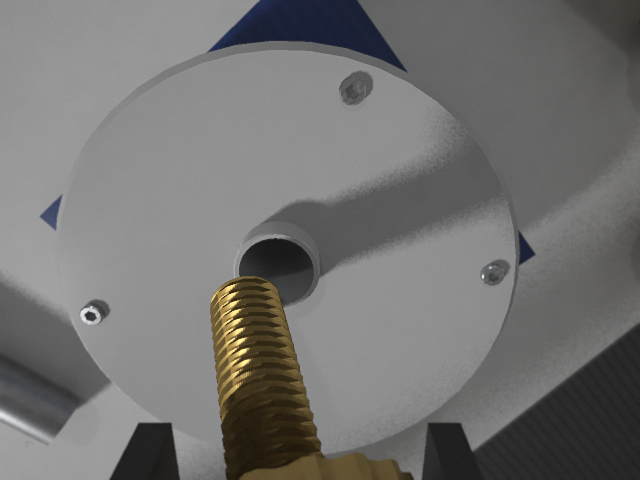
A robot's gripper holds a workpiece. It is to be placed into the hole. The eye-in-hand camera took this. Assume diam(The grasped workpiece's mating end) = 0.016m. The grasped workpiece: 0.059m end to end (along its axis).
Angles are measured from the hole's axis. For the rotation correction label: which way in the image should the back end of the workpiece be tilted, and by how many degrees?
Left, 16°
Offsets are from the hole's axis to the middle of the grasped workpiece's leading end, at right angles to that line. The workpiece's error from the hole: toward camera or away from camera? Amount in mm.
Away from camera, 6.5 mm.
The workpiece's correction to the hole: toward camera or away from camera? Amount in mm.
Toward camera, 6.5 mm.
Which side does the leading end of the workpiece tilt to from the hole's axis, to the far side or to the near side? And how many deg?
Near side, 10 degrees
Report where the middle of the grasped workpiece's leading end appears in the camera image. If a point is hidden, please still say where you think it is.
(245, 301)
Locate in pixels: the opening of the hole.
(276, 272)
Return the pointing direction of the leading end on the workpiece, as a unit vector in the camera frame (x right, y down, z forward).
[-0.26, -0.57, 0.78]
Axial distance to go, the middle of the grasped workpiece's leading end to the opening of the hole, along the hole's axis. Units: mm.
3.9 mm
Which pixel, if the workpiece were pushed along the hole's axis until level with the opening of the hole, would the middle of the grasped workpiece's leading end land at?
(247, 292)
